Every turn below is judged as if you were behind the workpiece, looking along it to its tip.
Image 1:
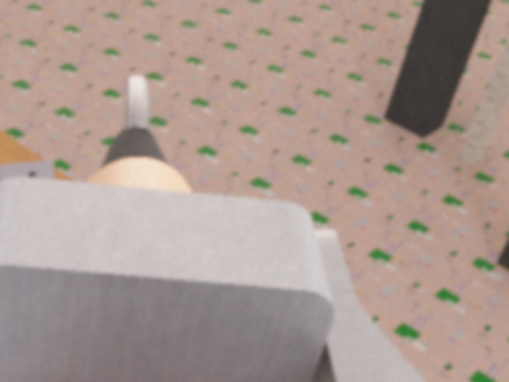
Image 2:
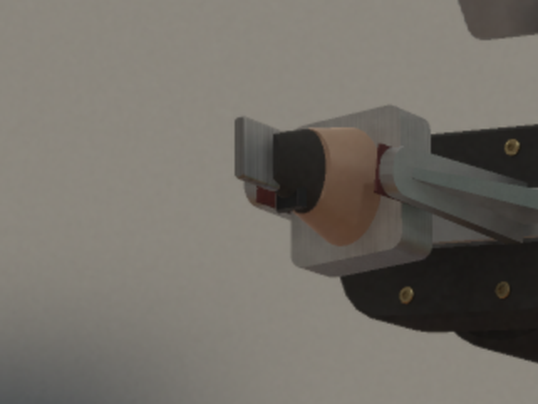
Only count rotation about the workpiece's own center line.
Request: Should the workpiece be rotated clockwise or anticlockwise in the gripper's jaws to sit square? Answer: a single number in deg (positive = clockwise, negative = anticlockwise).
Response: -7.0

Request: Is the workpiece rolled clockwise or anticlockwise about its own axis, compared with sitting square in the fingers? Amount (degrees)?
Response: 7.0 degrees clockwise
